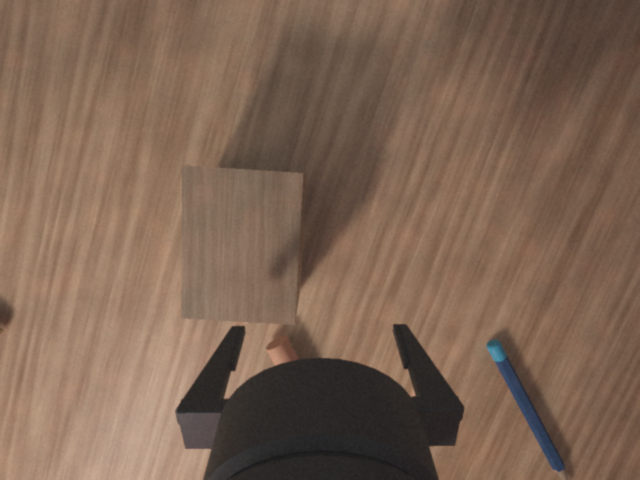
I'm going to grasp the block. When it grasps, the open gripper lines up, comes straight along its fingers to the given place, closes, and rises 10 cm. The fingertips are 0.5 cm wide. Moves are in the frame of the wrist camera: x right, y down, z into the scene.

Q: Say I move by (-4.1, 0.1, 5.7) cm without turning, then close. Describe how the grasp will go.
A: The fingers miss it, and close on air.

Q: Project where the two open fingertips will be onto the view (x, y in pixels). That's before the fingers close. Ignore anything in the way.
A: (198, 309) and (310, 308)

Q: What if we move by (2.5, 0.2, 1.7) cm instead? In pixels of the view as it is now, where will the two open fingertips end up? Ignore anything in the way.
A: (299, 324) and (433, 323)

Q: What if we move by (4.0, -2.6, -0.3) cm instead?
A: (330, 274) and (480, 273)
